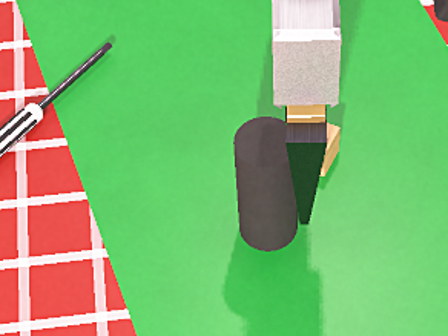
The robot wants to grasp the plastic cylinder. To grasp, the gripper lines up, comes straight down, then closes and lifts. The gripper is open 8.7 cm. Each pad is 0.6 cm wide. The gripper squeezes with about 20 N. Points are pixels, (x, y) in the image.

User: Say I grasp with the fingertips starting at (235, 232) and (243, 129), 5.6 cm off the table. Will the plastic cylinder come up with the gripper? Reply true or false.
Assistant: false
